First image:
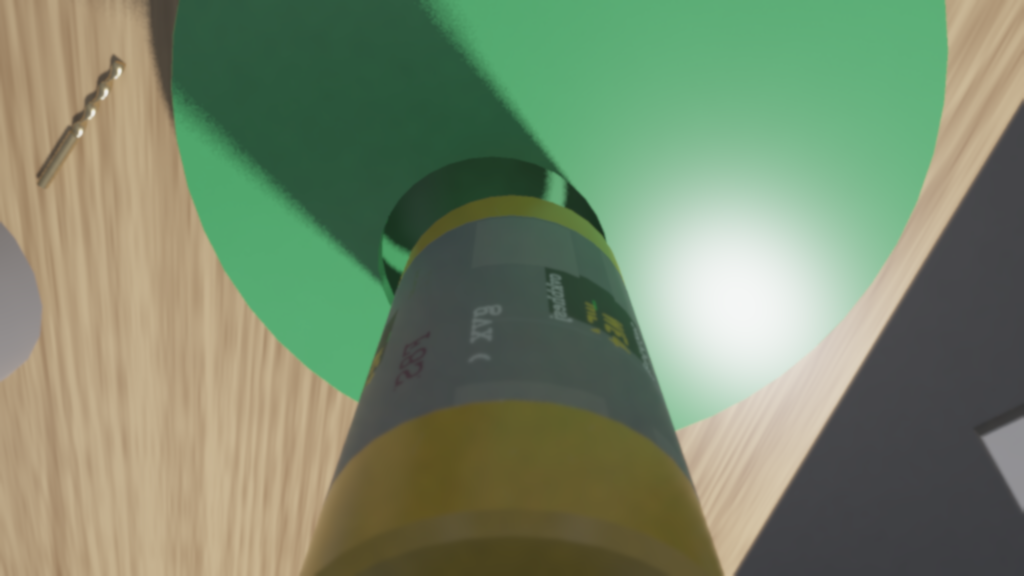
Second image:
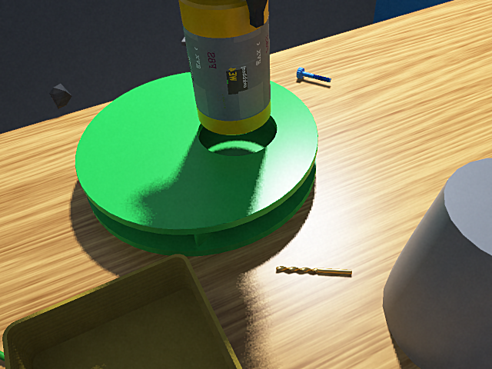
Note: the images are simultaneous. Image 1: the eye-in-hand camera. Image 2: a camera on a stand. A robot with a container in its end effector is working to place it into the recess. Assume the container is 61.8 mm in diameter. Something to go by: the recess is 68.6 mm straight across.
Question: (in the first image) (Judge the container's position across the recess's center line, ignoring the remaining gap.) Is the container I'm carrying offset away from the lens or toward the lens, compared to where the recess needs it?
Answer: It's offset away from the lens.
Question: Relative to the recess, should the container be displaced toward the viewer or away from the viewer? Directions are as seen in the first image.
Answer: Toward the viewer
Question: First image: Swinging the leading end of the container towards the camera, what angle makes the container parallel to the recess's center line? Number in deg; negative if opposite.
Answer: 0
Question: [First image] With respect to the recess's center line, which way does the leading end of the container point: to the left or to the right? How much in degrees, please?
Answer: 0°
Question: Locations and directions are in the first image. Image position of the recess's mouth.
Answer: (493, 269)
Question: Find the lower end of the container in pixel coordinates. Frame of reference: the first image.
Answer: (511, 297)
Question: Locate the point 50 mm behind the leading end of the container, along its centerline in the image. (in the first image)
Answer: (511, 412)
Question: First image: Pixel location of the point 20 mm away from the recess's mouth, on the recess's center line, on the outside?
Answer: (491, 302)
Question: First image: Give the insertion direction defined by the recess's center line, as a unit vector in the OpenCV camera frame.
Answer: [0.00, -0.47, 0.88]
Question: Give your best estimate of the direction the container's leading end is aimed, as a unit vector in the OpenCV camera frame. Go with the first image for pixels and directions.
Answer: [0.00, -0.47, 0.88]
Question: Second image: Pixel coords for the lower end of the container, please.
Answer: (234, 113)
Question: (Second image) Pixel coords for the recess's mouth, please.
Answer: (237, 129)
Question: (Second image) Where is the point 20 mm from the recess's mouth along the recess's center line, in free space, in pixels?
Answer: (235, 110)
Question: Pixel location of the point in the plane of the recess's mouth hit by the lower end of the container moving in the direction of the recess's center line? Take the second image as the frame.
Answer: (235, 125)
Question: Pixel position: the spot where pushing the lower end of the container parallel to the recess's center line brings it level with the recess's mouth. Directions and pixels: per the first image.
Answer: (511, 277)
